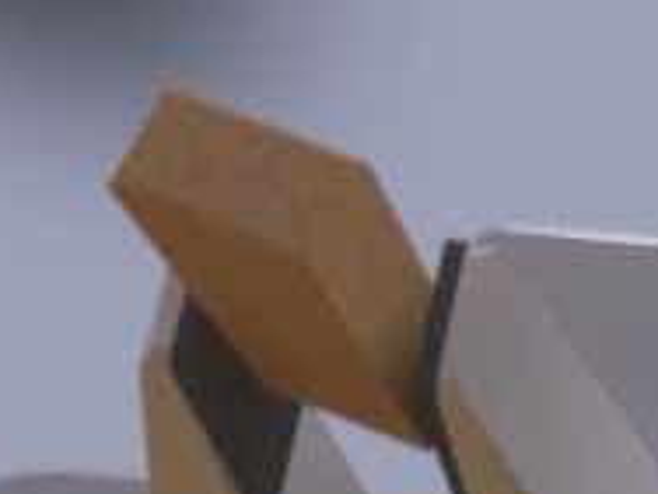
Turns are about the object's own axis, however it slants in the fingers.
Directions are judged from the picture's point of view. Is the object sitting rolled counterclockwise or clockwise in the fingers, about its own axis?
clockwise

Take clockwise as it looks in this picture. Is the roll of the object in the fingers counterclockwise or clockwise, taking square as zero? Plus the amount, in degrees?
17° clockwise
